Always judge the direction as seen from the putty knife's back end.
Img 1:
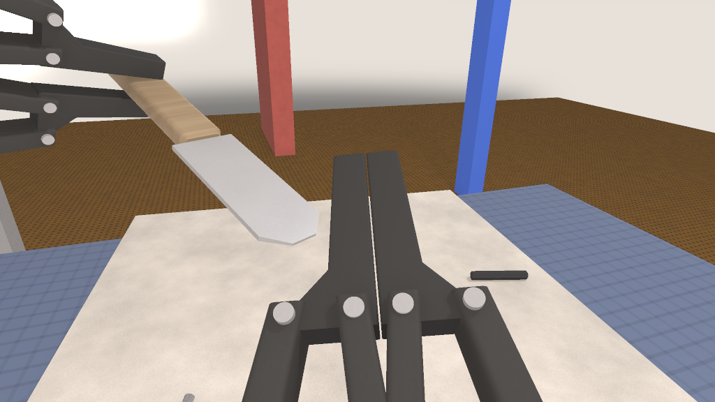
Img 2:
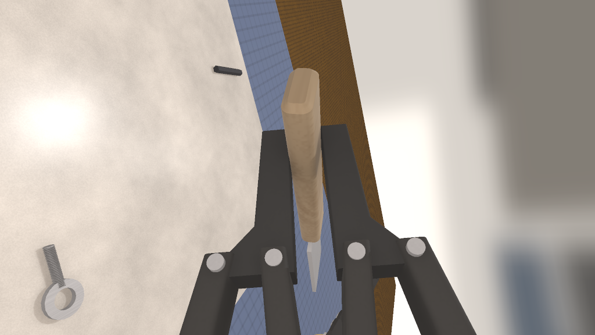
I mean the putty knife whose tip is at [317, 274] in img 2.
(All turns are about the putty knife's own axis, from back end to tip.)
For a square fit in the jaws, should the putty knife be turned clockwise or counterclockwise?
counterclockwise
